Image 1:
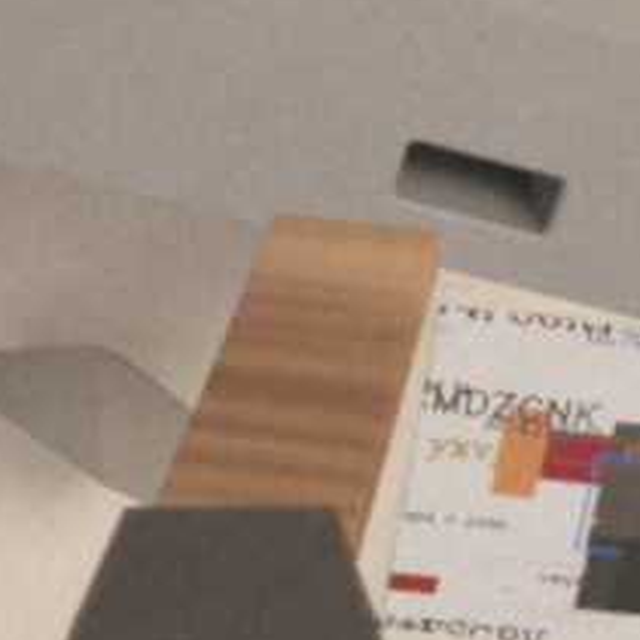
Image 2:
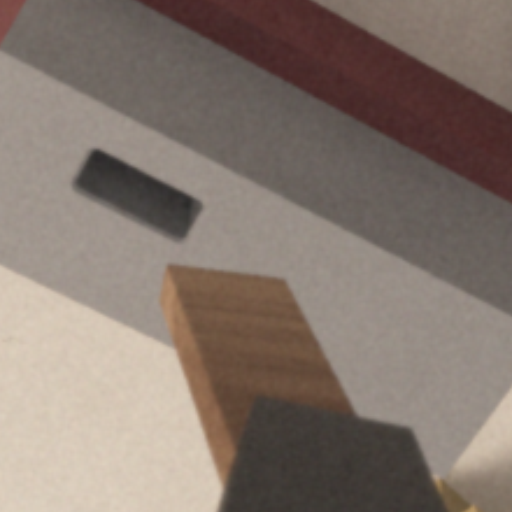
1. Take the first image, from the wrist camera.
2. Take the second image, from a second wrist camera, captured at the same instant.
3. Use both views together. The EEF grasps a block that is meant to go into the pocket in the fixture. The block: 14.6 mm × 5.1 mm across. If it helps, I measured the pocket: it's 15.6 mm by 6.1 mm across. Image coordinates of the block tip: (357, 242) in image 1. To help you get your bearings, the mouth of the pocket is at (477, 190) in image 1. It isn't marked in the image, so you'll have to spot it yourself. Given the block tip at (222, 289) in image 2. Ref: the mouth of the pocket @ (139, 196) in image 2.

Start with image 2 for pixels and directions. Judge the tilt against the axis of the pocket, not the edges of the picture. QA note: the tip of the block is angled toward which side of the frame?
Left
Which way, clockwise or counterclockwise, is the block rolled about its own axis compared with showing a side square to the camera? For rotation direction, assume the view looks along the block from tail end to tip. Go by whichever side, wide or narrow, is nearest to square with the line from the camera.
Clockwise
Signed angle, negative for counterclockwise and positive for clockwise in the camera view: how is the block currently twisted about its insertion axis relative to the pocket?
-16°
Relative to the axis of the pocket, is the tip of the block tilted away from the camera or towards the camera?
Away
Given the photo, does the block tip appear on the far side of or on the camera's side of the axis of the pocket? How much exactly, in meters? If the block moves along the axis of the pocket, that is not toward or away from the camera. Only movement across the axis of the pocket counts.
Far side, 0.0021 m
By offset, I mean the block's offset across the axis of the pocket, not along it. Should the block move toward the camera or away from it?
toward
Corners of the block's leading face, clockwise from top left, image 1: (280, 214), (435, 230), (433, 271), (281, 254)
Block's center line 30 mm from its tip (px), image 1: (284, 452)
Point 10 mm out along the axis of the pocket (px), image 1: (488, 235)
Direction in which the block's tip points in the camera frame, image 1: [0.22, -0.59, 0.78]
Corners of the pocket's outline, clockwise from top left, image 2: (93, 148), (205, 205), (183, 242), (72, 186)
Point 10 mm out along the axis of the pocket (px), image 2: (129, 231)
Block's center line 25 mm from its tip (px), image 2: (263, 385)
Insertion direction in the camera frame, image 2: [0.00, -0.49, 0.87]
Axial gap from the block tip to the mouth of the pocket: 0.0155 m
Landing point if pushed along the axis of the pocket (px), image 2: (230, 231)
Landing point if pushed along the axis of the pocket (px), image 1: (350, 171)
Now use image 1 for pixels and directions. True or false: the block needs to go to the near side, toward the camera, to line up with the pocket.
False
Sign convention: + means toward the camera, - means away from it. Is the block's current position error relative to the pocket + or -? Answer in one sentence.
The error is +.
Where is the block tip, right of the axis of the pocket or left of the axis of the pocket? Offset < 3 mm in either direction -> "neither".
Left
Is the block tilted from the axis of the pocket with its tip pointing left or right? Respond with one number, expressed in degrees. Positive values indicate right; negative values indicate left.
14
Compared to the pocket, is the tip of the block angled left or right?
Right.
